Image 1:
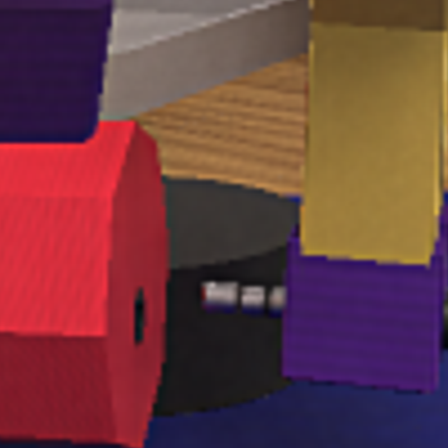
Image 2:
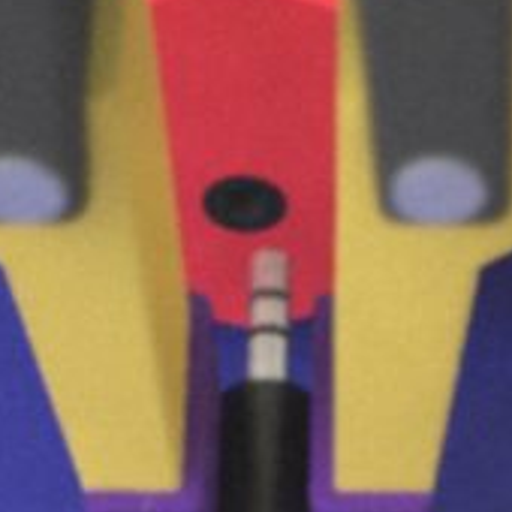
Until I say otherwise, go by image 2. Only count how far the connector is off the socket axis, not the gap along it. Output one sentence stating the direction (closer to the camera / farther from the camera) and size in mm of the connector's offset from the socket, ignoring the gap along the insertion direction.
The connector is 2.5 mm closer to the camera.
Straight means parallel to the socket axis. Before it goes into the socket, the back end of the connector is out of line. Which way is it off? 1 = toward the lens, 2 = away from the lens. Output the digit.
2
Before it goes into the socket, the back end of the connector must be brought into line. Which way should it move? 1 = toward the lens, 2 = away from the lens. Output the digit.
1
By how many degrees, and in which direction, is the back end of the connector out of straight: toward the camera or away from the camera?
3°, away from the camera
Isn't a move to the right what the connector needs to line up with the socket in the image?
No
